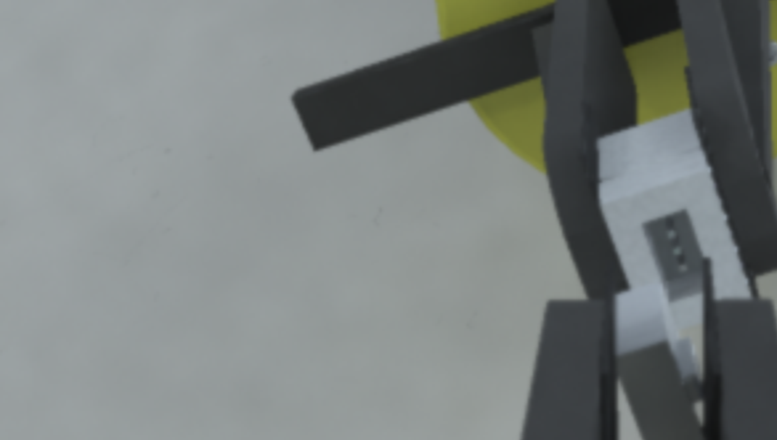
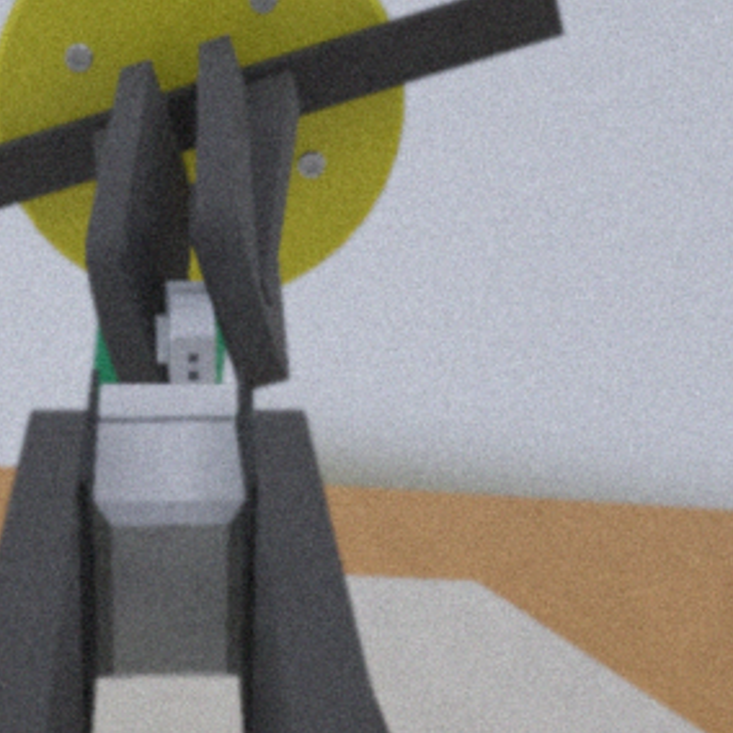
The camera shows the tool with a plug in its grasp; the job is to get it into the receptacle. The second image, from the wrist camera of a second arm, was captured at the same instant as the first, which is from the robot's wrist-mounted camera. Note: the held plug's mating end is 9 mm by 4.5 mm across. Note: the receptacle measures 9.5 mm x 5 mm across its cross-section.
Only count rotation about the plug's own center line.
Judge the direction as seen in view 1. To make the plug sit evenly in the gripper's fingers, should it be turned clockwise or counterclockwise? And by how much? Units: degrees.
clockwise, 18 degrees
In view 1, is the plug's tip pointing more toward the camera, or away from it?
away
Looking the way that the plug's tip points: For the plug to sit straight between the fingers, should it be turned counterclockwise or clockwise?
clockwise
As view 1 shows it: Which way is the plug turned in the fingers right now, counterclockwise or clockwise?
counterclockwise
